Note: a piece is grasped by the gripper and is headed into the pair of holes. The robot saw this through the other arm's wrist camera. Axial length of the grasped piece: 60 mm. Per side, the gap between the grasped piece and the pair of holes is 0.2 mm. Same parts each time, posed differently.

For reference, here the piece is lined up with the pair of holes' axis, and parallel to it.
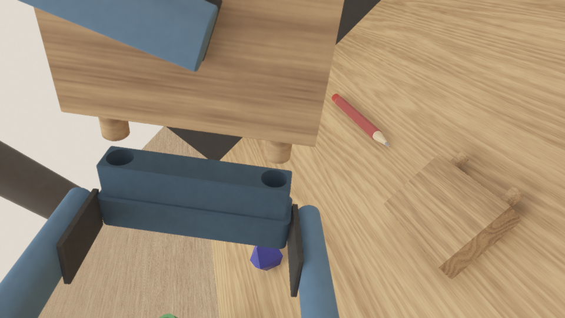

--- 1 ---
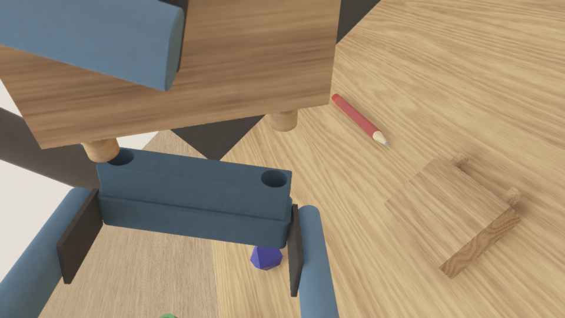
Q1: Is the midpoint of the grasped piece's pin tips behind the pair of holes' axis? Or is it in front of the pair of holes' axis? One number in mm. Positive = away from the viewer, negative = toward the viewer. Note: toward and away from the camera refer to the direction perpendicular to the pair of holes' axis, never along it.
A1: -6.6
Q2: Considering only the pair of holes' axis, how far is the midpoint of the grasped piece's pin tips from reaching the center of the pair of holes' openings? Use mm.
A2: 15.5 mm

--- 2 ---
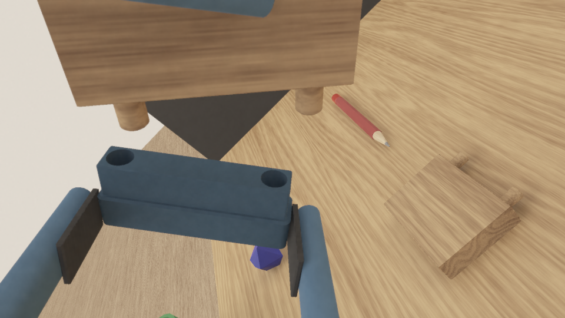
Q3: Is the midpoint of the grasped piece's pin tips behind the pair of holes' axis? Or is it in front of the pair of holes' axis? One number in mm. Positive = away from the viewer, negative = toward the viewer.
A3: -1.7
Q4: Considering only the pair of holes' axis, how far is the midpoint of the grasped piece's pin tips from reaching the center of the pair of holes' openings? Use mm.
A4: 19.2 mm

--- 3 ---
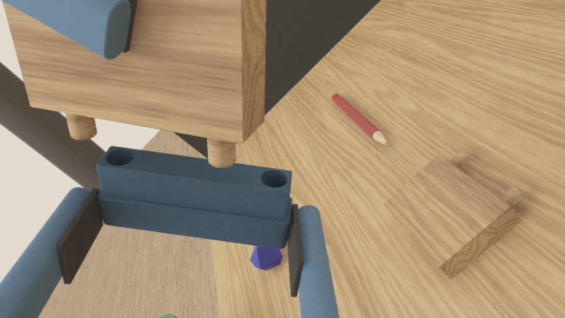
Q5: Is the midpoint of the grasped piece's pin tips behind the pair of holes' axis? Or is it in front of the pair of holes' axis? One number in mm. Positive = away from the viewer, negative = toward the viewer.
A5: +4.7
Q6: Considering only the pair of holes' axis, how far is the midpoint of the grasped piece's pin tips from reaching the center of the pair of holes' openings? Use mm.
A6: 4.7 mm

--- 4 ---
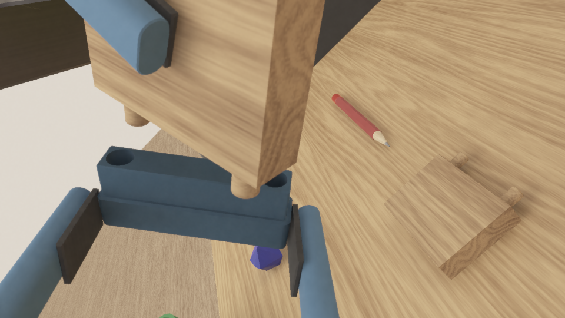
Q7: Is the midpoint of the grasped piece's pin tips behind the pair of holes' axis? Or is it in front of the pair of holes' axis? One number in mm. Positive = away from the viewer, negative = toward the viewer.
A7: +0.8
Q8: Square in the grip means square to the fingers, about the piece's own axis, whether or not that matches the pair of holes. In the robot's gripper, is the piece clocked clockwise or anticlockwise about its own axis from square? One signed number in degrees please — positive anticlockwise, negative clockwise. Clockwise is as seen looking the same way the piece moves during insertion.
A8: 0
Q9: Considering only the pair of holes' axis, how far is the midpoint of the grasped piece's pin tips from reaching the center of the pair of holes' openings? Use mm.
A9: 5.0 mm

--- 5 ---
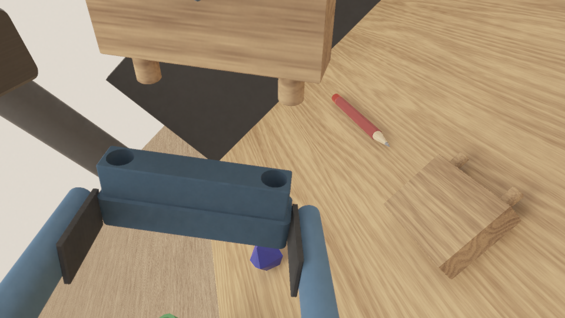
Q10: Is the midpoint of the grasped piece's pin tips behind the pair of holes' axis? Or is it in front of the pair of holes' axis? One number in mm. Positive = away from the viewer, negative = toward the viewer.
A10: +16.0
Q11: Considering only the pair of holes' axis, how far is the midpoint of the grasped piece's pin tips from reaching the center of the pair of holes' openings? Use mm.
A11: 17.5 mm

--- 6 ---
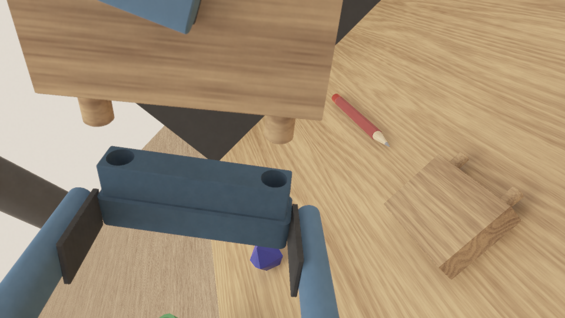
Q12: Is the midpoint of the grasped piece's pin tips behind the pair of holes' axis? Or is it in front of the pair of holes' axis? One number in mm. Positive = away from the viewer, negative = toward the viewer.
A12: -5.8
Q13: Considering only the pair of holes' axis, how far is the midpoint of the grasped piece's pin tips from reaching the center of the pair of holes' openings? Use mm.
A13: 17.9 mm

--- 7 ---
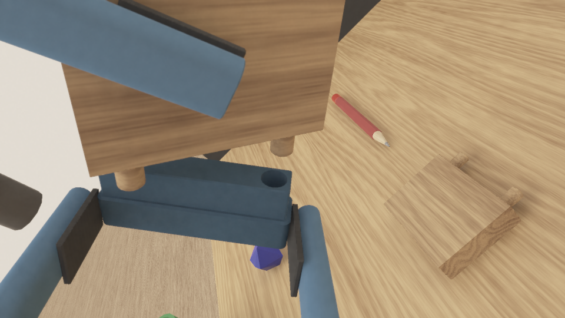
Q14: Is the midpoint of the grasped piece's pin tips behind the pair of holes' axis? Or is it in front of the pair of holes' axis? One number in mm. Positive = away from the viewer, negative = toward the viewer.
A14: +0.1
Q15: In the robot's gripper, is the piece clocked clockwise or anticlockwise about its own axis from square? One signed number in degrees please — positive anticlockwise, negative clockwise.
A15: +23
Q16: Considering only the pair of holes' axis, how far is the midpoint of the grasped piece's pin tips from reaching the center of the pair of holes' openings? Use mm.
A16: 0.4 mm
